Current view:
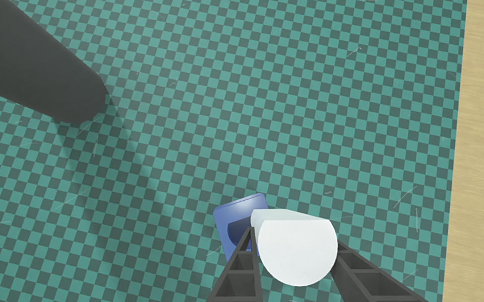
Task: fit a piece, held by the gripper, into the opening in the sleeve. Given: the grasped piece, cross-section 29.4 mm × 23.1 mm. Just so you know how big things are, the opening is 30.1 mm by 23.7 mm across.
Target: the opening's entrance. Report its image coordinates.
(246, 229)
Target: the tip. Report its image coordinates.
(270, 220)
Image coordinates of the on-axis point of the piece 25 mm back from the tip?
(273, 223)
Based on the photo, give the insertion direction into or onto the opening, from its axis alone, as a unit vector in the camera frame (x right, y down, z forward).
[0.01, 0.18, 0.98]
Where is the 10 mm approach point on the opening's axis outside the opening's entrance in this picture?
(246, 230)
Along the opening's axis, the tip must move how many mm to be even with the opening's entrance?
Hard to tell from nearly end-on: about 0 to 22 mm. A side view would settle it.
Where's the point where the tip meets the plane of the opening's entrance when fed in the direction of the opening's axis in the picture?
(269, 219)
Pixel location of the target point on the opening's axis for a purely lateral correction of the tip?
(246, 230)
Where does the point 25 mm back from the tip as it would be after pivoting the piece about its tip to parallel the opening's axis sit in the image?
(273, 223)
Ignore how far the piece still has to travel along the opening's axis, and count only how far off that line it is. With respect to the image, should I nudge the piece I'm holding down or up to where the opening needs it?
down
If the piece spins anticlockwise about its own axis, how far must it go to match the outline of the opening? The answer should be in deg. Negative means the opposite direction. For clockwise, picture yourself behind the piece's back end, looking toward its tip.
+18
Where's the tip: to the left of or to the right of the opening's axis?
Right
